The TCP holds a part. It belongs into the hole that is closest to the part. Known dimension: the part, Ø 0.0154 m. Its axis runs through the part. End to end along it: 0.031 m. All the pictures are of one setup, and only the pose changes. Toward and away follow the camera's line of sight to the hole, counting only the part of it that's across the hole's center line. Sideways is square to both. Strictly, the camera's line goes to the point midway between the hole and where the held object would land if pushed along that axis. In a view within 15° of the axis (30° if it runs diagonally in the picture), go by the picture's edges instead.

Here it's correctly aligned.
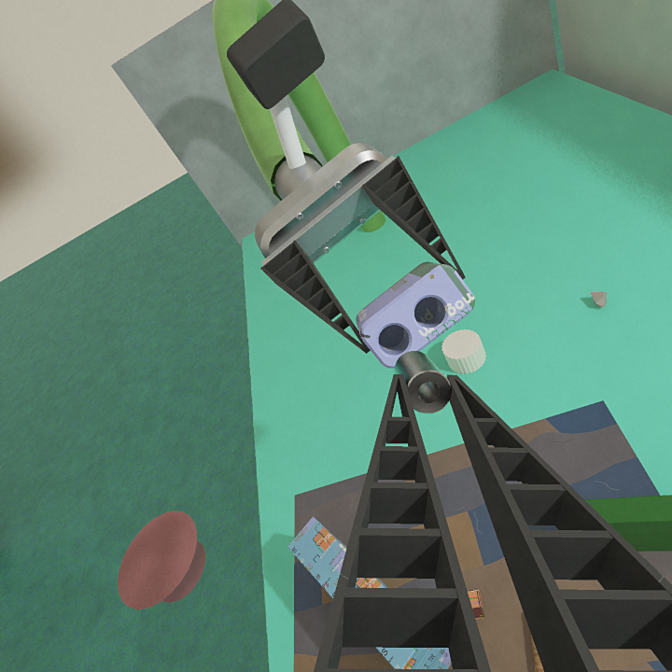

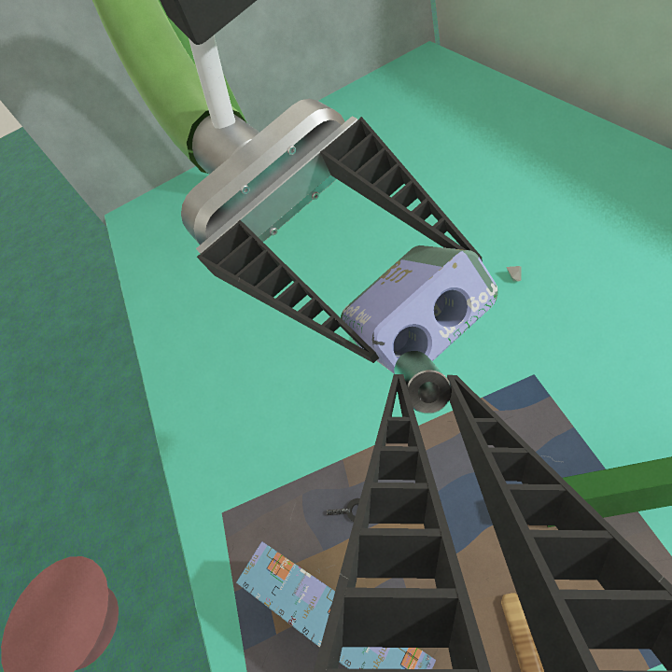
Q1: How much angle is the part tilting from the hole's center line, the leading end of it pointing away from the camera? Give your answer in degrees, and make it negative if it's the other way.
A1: 15.5
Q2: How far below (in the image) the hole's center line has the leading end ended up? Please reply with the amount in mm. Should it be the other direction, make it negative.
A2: 8.1
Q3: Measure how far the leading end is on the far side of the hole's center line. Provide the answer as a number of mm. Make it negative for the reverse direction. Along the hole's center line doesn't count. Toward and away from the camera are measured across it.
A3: -1.0
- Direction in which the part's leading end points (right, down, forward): [-0.01, -0.18, 0.98]

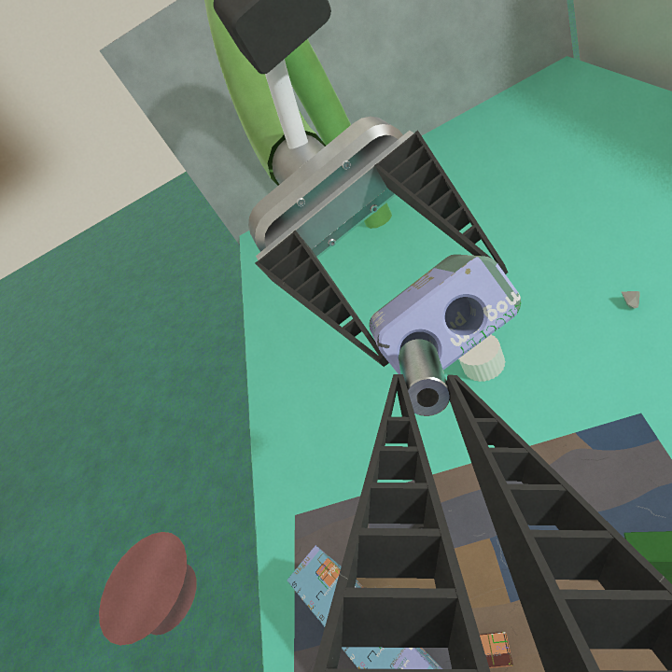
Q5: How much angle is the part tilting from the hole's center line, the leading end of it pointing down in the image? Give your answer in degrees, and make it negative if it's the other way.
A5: -13.8
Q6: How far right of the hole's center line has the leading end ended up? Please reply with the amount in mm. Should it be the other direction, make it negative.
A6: -2.4
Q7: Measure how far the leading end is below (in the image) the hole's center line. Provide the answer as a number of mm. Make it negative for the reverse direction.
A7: 0.0
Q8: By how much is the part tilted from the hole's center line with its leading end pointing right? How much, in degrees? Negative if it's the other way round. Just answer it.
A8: 3.4
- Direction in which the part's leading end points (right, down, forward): [0.05, -0.41, 0.91]

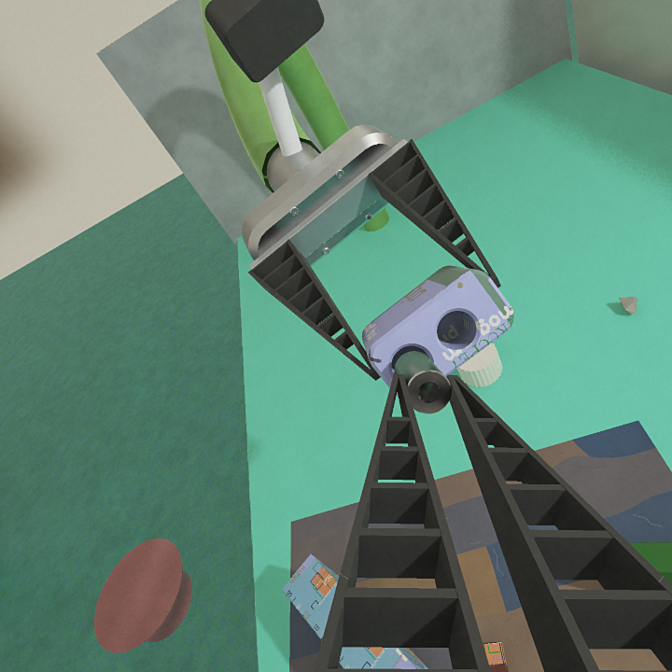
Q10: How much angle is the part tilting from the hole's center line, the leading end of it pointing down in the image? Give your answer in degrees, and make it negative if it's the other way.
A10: 0.3
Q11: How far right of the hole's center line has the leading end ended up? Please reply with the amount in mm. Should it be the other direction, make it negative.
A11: -0.2
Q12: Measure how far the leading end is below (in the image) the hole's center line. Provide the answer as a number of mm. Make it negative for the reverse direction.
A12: 0.1
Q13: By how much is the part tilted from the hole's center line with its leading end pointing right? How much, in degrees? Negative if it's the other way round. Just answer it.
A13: 0.0
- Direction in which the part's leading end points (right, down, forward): [-0.01, -0.18, 0.98]

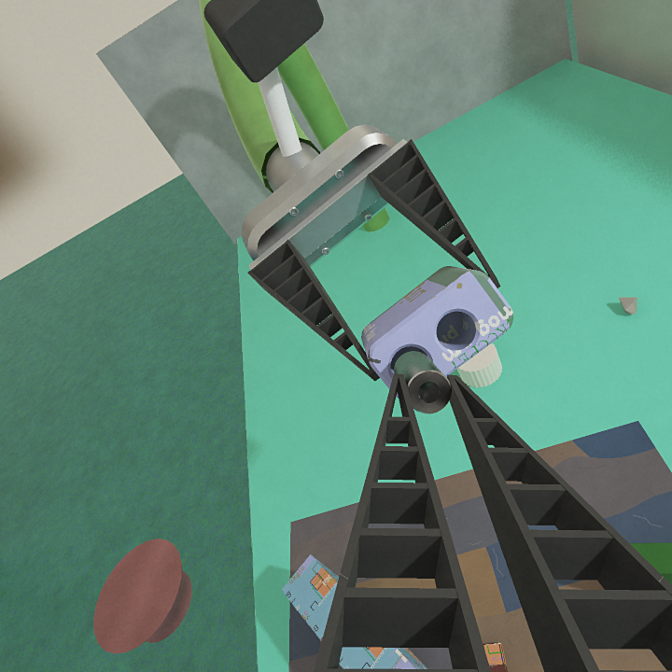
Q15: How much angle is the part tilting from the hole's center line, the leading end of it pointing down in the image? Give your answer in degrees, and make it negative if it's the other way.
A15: 0.3
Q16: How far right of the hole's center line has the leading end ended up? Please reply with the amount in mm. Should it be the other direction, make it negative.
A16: 0.0
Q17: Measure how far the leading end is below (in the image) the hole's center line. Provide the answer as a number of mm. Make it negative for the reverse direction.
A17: -0.1
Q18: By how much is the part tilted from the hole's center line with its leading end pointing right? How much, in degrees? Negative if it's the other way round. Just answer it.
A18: -0.3
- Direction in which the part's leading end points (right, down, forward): [-0.02, -0.18, 0.98]

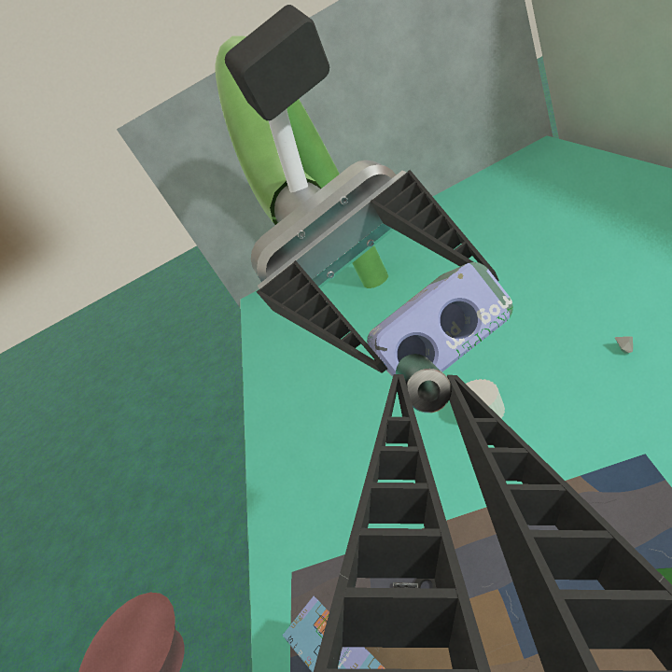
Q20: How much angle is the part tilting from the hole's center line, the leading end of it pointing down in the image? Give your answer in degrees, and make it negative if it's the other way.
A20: -5.5
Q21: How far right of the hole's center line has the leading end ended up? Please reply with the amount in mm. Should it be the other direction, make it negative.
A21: -2.9
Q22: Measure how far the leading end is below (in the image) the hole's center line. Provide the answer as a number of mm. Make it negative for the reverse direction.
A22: 6.6
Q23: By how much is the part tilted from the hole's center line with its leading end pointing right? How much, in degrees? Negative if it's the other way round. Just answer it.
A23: 1.3
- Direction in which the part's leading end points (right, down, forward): [0.01, -0.13, 0.99]

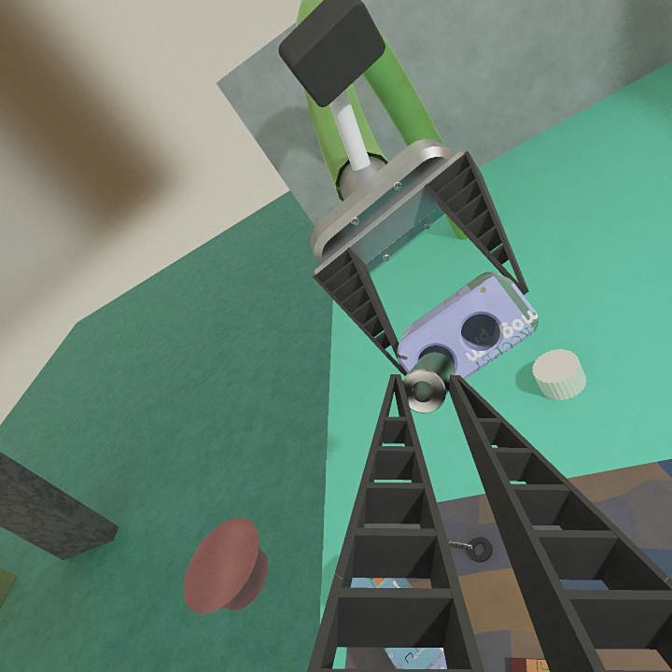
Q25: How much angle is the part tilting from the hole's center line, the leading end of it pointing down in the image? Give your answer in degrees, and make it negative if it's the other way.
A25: 0.2
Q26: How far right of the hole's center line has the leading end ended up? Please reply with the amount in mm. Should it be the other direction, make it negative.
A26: 0.0
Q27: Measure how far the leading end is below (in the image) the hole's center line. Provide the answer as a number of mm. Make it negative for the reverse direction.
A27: -2.1
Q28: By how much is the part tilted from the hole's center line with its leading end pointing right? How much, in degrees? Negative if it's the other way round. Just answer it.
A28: 7.3
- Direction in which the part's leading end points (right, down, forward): [0.33, -0.15, 0.93]
